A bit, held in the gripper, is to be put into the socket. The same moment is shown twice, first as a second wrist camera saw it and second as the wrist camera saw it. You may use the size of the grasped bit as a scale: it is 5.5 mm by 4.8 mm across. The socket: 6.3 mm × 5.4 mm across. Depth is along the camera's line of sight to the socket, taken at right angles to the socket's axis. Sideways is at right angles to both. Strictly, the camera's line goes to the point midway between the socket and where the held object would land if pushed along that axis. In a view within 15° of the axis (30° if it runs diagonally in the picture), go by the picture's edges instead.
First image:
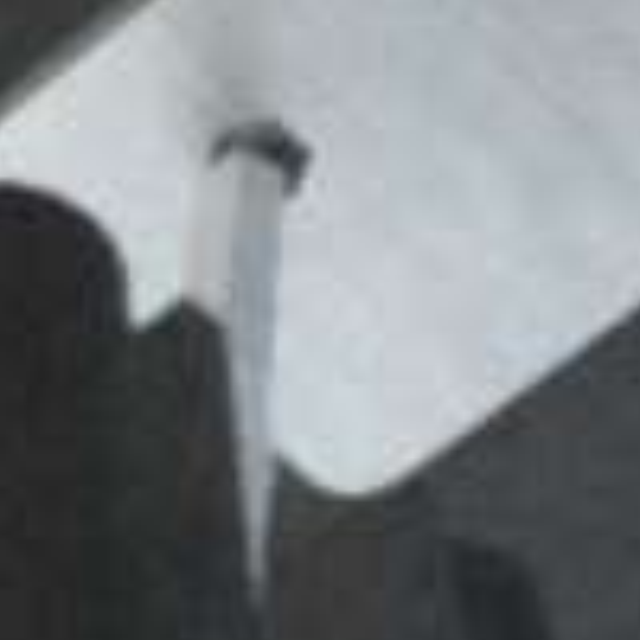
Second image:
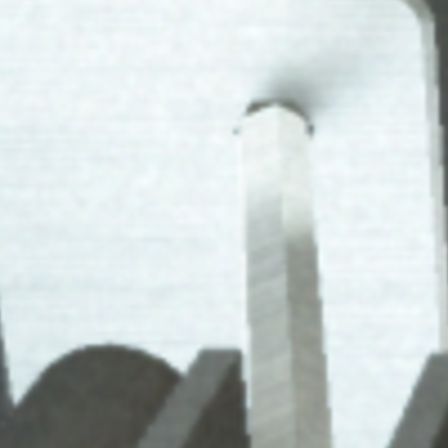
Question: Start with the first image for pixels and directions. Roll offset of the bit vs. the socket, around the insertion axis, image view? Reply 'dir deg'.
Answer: ccw 19
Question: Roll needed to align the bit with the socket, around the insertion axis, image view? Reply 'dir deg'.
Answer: cw 19
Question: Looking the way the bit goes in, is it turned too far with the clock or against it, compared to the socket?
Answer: Against it
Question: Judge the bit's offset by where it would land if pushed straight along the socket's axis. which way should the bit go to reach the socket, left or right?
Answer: right
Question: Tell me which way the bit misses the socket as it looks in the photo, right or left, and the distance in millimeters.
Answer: Left, 1 millimeter
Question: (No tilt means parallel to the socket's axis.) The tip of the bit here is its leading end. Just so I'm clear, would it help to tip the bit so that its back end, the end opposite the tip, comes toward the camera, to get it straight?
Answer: No
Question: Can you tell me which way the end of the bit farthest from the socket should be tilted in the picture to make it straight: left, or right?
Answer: Right
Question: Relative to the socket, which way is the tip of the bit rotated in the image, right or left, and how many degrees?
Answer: Right, 4 degrees
